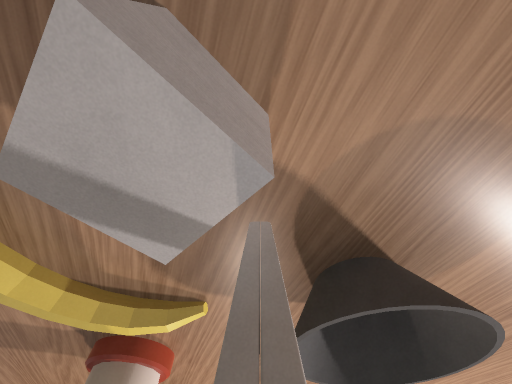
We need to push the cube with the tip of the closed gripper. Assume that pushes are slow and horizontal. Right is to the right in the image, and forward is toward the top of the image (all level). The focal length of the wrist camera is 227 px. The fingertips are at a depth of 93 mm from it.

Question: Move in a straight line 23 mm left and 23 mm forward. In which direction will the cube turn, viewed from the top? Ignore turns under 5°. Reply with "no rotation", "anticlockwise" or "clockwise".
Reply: no rotation

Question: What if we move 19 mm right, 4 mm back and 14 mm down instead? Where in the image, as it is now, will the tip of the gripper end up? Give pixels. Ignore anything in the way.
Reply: (301, 214)

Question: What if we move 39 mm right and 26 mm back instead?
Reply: (341, 269)

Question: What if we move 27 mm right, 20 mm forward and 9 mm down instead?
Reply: (330, 174)

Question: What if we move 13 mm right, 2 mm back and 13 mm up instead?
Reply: (294, 258)

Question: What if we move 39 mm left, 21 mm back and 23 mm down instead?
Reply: (189, 224)

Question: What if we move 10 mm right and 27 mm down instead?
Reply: (279, 190)

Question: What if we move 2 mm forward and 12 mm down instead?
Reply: (260, 205)
